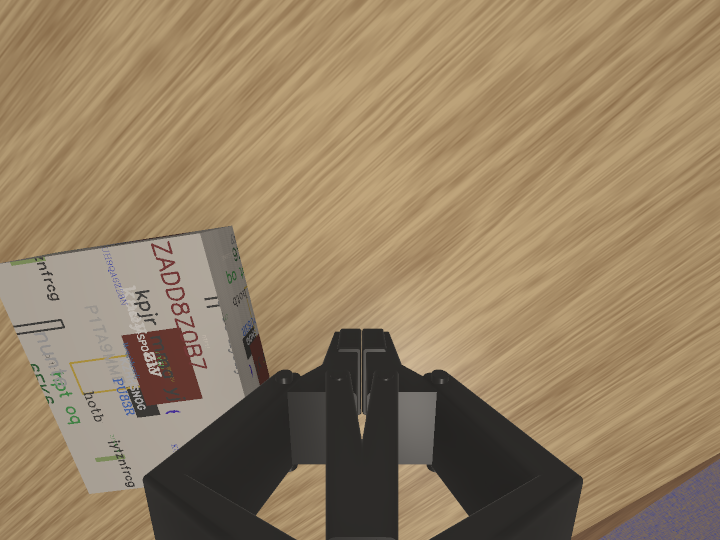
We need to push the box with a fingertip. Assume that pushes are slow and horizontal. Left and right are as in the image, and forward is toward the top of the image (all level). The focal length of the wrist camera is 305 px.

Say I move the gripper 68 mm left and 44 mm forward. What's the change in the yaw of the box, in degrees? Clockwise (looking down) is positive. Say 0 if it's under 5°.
-30

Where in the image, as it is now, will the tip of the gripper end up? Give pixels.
[173, 247]

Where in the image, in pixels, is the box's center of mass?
[160, 360]
